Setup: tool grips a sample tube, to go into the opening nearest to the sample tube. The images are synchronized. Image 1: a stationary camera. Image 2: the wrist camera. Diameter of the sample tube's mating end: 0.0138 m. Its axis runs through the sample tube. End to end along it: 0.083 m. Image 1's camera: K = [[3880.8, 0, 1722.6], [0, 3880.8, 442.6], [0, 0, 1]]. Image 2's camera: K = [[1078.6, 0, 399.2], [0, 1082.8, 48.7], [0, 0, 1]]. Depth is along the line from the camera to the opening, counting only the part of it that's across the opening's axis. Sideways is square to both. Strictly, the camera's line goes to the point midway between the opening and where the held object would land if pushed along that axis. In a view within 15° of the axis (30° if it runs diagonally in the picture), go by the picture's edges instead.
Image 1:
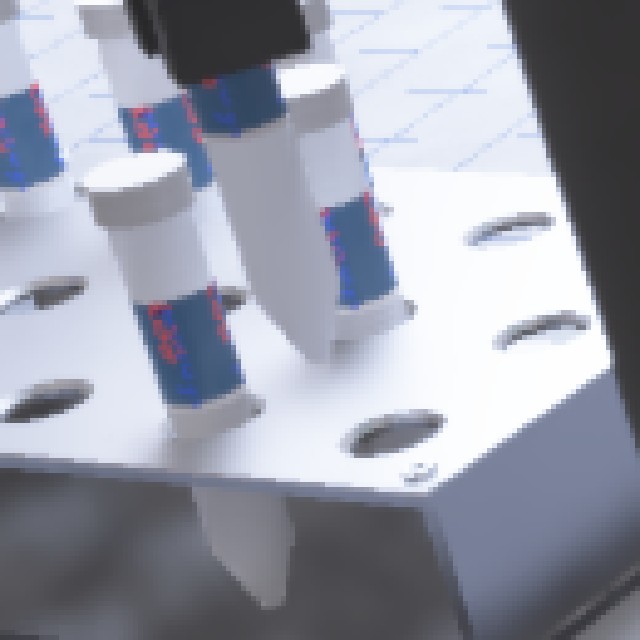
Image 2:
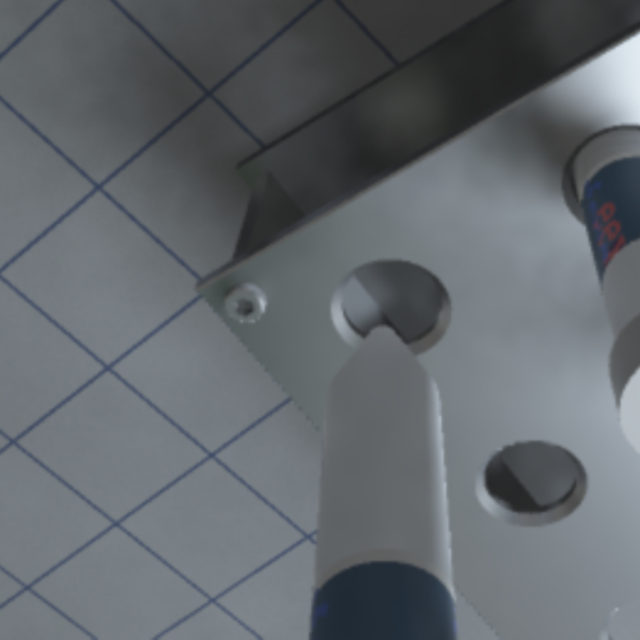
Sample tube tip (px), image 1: (319,360)
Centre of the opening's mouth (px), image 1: (392,432)
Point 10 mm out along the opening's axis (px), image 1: (376,379)
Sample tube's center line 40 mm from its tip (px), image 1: (247,133)
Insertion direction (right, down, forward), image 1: [0.12, 0.89, 0.44]
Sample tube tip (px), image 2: (382,336)
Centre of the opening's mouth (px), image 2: (391,310)
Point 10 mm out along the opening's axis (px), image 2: (389,353)
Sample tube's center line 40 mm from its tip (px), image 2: (383,594)
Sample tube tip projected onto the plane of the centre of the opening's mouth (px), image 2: (387,265)
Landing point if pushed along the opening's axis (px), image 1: (347,449)
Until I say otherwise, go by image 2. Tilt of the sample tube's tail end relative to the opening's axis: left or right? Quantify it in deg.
Right, 3°
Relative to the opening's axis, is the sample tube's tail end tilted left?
No
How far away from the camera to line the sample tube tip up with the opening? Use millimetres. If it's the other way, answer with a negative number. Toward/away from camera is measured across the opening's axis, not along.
7.9
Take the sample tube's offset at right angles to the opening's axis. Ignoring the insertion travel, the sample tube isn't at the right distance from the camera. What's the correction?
Move it farther from the camera.
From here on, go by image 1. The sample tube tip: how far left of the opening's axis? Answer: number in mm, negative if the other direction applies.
7.8
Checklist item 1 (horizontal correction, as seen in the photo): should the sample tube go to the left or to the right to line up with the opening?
Right
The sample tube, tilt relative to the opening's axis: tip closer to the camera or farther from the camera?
Closer
